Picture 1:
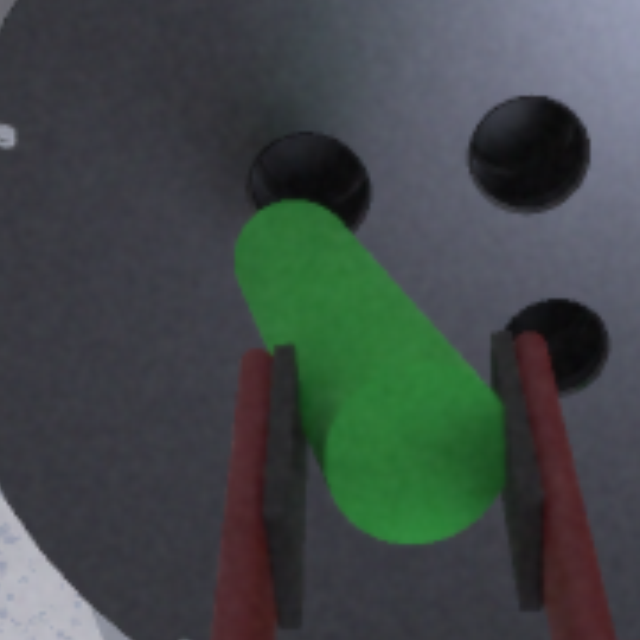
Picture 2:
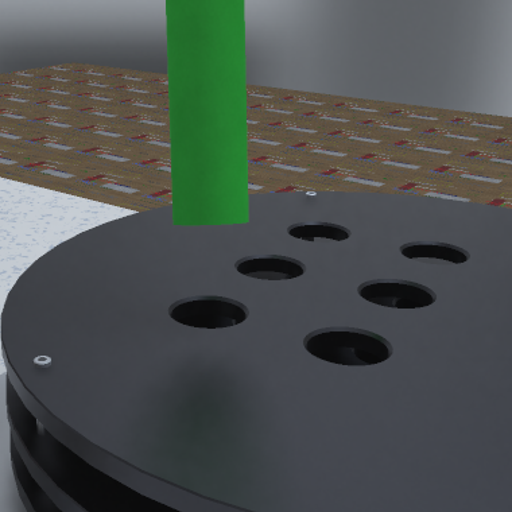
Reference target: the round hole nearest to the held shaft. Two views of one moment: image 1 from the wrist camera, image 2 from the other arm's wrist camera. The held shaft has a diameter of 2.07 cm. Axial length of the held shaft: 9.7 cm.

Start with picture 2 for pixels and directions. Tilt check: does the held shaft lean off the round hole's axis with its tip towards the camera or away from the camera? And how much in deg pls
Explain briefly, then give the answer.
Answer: If it were straight, the held shaft would be seen about 72° from end-on
It's seen about 87° from end-on
Its back end leans 87 - 72 = 15° away from the camera, so its tip points towards the camera
Answer: 15° towards
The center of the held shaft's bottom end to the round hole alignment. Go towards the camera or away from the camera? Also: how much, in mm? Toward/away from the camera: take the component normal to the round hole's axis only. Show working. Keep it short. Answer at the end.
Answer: Picture 2: tip at (210, 223), round hole at (208, 311)
Picture 1: tip at (294, 260), round hole at (309, 192)
Let g be the gap along the axis, d the offset away from picture 2's camera, and s the offset to the right in picture 2
s ≈ 0.0 mm
In picture 2 it looks 24.1 mm out along the axis: 0.91 g + 0.41 d = 24.1
In picture 1 it looks 11.7 mm out along the axis: 0.37 g - 0.63 d + 0.68 s = 11.7
Solving: g = 27.6 mm, d = -2.4 mm
Answer: 2.4 mm away
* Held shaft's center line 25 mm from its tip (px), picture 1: (317, 295)
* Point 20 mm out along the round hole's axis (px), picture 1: (306, 235)
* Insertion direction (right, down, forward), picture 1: [-0.10, -0.55, 0.83]
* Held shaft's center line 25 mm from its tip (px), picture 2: (208, 129)
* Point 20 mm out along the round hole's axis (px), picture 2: (210, 245)
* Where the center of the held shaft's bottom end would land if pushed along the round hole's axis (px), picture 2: (208, 314)
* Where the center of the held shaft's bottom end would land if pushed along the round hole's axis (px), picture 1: (299, 199)
